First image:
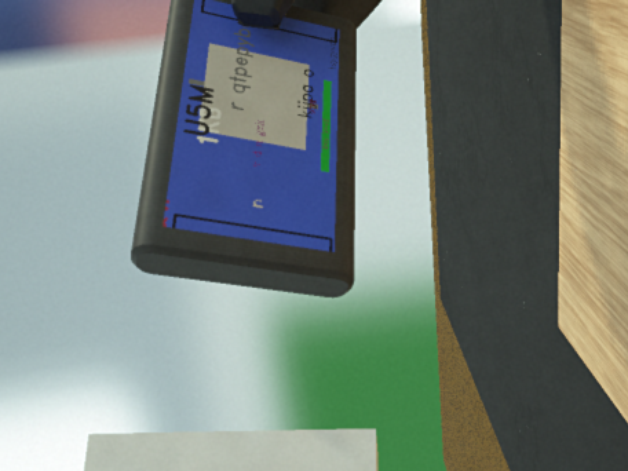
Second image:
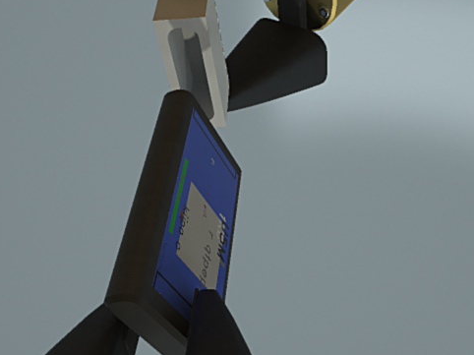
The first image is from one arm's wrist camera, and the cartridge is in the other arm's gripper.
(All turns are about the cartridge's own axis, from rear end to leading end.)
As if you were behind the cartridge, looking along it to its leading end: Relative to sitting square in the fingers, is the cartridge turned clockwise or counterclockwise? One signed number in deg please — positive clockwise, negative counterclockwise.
-20.1
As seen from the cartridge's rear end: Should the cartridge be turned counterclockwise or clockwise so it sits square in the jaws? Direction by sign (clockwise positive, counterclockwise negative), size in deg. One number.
20.1
